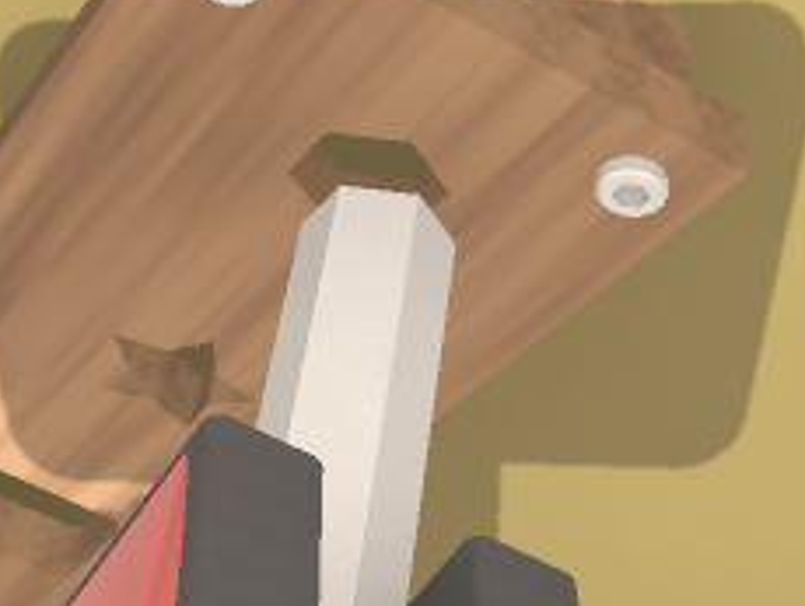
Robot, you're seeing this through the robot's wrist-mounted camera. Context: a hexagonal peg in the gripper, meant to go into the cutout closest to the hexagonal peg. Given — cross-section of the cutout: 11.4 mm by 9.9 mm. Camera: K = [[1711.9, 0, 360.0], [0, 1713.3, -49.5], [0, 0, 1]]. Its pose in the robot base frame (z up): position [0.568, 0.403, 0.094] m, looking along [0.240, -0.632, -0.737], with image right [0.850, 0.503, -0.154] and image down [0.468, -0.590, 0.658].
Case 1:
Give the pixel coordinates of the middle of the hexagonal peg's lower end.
(378, 234)
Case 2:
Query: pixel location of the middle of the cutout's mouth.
(367, 187)
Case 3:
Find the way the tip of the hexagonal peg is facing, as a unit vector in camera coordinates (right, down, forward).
[0.15, -0.66, 0.74]
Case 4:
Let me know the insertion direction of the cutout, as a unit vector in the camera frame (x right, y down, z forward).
[0.15, -0.66, 0.74]
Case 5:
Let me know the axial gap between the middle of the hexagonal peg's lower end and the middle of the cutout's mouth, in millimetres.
3.6 mm
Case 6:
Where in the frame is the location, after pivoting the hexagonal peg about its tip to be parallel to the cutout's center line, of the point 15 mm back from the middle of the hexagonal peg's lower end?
(343, 418)
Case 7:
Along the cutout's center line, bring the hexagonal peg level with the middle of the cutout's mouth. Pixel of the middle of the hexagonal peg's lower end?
(385, 195)
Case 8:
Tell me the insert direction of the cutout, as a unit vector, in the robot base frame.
[0.00, 0.00, -1.00]
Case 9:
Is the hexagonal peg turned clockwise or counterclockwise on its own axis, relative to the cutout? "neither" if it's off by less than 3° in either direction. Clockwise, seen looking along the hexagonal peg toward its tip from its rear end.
neither
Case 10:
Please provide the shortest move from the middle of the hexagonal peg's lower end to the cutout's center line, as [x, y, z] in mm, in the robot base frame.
[-1.5, -0.1, 0.0]
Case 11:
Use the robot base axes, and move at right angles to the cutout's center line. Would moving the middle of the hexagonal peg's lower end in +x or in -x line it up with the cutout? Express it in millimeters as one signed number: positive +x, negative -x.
-1.5
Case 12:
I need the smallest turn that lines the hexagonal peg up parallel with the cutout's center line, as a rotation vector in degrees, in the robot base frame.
[0, 0, 0]
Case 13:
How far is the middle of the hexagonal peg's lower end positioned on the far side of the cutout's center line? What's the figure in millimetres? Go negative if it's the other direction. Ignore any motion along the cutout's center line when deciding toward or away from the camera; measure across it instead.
+0.5
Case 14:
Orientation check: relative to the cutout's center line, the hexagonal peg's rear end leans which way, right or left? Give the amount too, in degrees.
0°
